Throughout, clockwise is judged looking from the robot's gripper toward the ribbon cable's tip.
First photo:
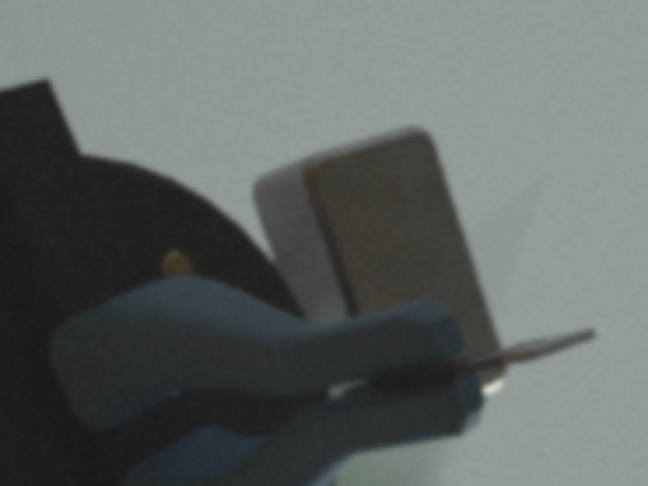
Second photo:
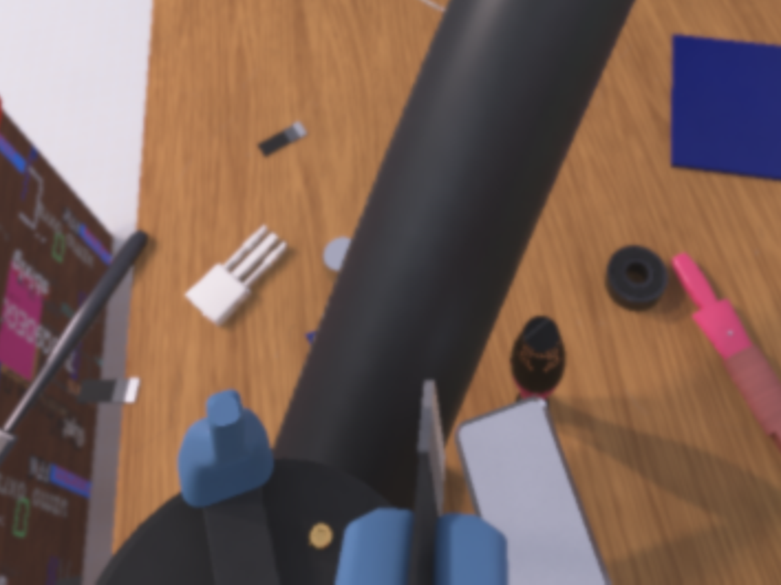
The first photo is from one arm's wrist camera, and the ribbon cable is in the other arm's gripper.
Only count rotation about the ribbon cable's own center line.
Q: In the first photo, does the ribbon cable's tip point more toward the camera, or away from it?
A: toward
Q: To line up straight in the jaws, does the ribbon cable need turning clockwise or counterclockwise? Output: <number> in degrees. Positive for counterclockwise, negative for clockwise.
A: -10.6
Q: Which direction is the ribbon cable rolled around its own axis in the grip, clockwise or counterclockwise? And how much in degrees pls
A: 10.6° counterclockwise
